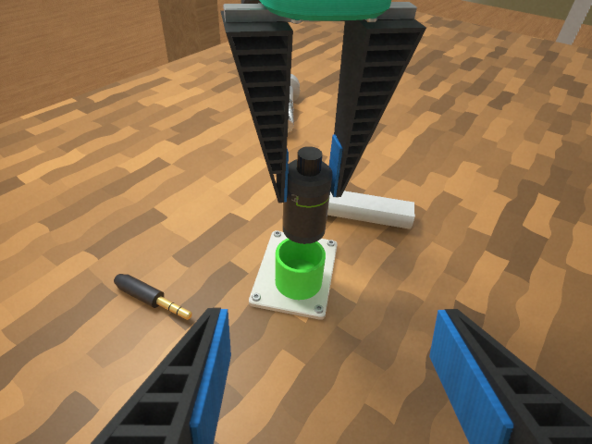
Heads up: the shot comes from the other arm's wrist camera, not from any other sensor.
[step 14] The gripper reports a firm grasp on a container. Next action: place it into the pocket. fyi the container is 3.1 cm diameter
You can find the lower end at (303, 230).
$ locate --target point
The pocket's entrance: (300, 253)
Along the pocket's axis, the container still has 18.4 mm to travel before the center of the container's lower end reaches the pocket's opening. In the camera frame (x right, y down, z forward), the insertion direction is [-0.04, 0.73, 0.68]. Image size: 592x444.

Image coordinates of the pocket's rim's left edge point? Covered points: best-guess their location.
(278, 251)
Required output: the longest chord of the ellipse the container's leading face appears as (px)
37
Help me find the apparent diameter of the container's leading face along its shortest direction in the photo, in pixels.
25
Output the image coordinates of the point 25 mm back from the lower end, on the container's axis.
(305, 204)
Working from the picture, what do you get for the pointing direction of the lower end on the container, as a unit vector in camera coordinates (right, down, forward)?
[-0.04, 0.73, 0.68]
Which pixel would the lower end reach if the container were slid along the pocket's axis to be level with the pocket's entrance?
(302, 248)
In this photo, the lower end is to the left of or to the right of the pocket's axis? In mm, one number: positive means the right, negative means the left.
+1.0
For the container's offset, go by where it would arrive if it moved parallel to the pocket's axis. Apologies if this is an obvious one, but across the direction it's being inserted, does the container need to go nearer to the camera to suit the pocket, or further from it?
nearer
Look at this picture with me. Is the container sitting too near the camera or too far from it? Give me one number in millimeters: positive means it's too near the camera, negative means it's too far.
-5.2 mm
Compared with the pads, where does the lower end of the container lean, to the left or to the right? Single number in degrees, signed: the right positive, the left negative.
0
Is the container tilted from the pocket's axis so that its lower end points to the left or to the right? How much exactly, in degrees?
0°
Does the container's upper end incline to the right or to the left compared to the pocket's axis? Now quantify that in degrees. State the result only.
0°
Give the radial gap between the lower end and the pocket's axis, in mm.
5.3
